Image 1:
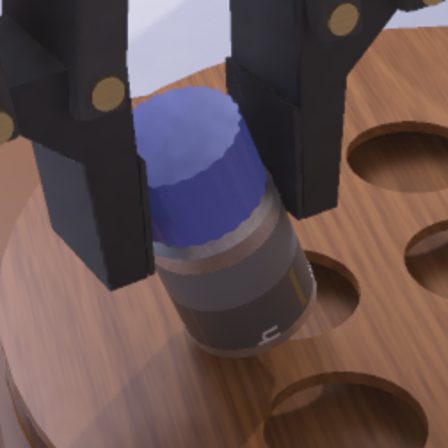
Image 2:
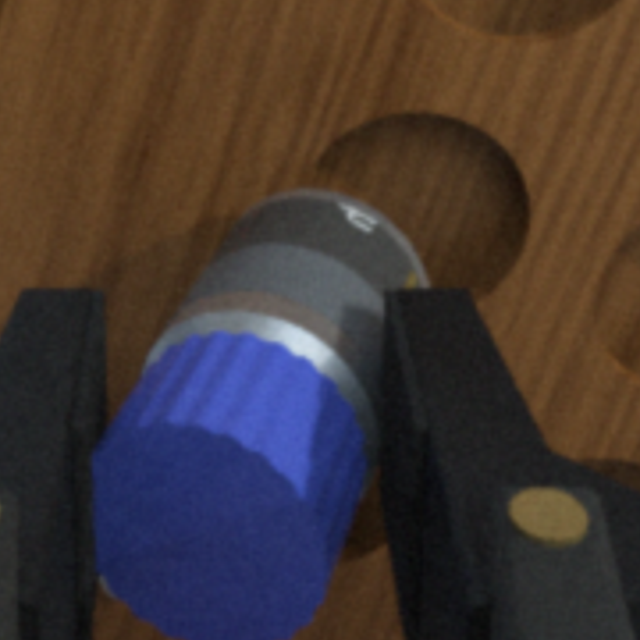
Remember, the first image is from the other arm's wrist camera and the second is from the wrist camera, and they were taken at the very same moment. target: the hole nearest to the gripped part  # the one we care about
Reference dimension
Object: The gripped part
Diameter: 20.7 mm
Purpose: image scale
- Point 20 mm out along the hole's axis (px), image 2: [443, 338]
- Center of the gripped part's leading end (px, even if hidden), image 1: [254, 311]
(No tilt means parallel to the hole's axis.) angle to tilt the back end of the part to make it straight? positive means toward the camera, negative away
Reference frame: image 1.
-10°
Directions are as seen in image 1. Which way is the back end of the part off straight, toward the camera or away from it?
Toward the camera, by 10°.
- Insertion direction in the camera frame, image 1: [0.03, 0.84, 0.54]
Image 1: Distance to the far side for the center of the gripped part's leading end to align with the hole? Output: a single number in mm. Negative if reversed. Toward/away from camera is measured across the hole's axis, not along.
8.3
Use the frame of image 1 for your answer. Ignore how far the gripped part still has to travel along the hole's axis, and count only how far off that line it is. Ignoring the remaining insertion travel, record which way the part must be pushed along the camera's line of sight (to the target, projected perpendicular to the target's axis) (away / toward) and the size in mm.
Away, 8.3 mm
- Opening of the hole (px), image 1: [285, 292]
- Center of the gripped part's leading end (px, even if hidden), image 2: [327, 276]
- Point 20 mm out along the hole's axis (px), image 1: [284, 186]
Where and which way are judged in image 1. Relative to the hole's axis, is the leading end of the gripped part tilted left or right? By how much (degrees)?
16° right
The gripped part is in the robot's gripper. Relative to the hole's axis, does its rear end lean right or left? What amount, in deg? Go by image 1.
16° left
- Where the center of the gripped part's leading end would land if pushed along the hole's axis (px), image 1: [254, 326]
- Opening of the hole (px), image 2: [412, 220]
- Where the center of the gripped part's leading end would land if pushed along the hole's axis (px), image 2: [325, 260]
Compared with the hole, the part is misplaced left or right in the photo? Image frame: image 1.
Left
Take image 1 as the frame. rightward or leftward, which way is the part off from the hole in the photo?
leftward
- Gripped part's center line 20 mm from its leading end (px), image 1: [213, 222]
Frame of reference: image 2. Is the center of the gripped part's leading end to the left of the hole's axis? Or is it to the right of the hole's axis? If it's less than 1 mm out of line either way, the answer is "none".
Left
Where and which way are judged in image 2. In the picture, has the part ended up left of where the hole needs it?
Yes
